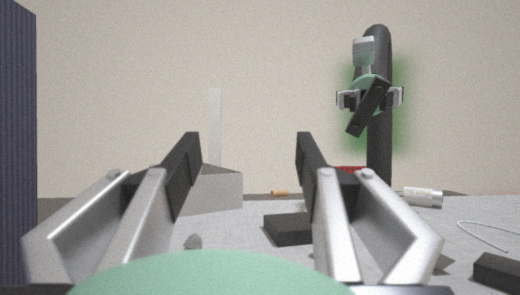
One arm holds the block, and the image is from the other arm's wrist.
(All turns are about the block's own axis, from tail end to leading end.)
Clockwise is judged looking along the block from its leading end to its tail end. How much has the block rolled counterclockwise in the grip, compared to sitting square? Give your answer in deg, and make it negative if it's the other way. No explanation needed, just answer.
-29
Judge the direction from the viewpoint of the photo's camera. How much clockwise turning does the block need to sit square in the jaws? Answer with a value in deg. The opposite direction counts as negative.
-29
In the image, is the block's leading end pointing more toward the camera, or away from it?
toward
